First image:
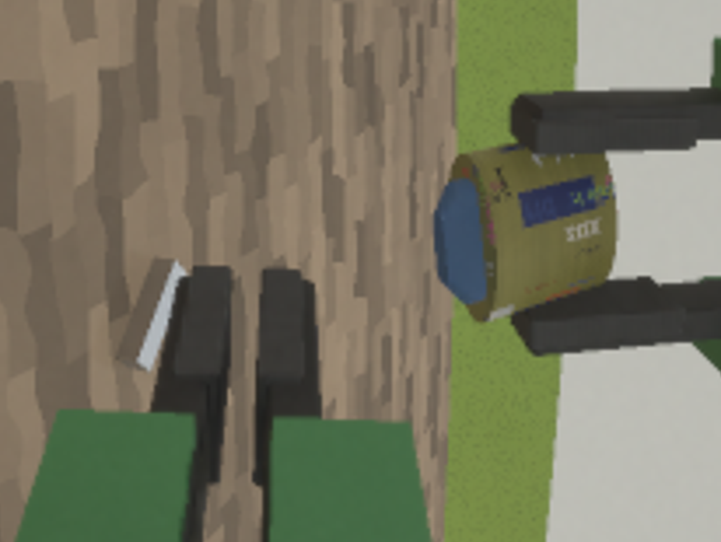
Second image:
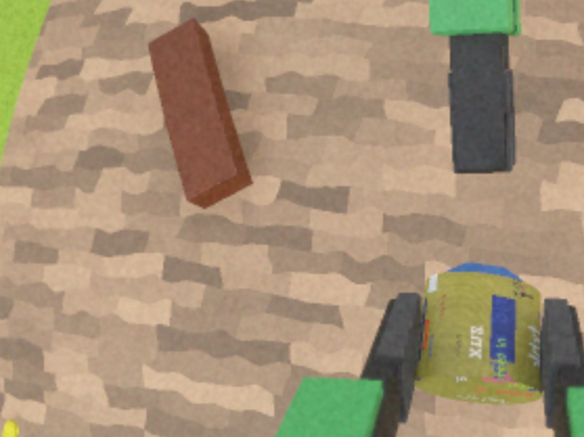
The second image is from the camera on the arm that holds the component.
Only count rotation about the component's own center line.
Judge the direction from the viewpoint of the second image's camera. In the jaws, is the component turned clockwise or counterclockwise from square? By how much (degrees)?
clockwise, 9°

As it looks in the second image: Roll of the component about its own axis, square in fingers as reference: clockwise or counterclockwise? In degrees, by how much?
clockwise, 9°

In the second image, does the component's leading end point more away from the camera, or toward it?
away

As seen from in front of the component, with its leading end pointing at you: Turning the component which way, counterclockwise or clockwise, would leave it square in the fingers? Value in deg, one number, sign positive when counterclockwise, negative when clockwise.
-9

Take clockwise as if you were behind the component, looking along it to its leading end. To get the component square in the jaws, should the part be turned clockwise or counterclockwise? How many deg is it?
counterclockwise, 9°
